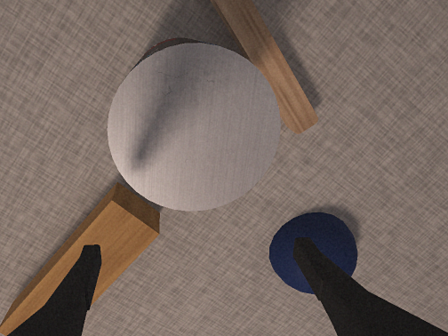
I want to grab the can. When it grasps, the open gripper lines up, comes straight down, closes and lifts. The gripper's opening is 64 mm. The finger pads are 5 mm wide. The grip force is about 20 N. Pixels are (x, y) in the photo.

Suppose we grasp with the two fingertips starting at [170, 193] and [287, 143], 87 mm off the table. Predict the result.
A finger catches its edge, and pushes it aside.
